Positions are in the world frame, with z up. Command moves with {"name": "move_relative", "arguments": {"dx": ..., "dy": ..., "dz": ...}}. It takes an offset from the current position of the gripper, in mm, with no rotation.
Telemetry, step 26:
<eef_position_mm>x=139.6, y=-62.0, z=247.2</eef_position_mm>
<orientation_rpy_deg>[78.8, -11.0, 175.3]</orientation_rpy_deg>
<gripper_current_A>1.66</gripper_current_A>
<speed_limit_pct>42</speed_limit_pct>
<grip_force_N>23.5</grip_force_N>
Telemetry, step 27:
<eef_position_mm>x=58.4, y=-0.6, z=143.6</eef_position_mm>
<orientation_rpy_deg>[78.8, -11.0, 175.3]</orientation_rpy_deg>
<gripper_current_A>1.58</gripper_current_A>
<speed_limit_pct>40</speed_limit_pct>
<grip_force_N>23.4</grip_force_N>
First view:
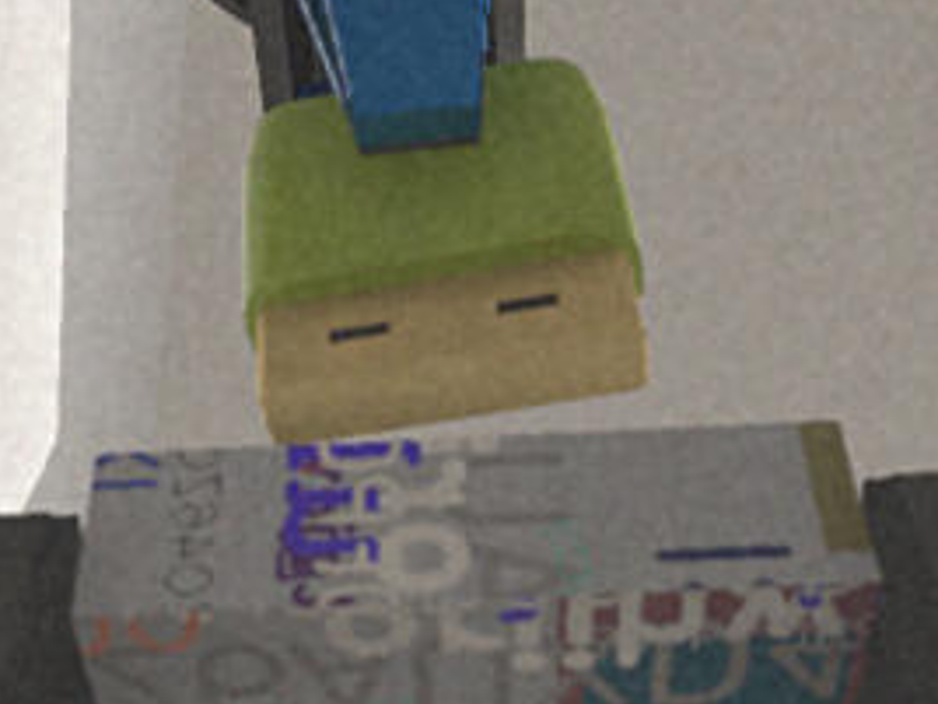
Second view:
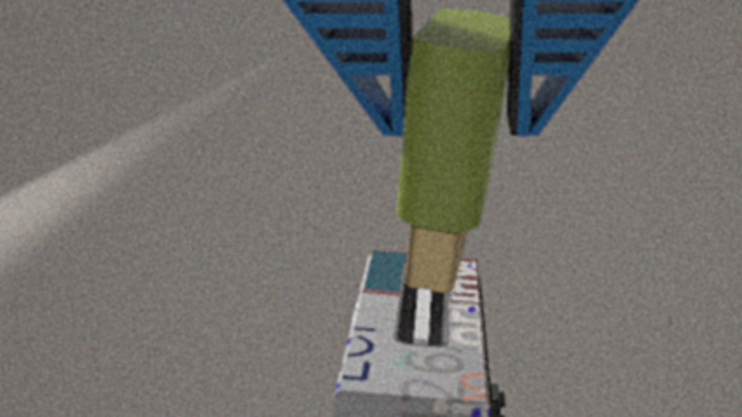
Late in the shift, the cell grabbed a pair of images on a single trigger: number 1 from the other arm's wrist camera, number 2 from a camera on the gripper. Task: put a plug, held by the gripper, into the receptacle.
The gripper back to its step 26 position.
{"name": "move_relative", "arguments": {"dx": 81.2, "dy": -61.4, "dz": 103.6}}
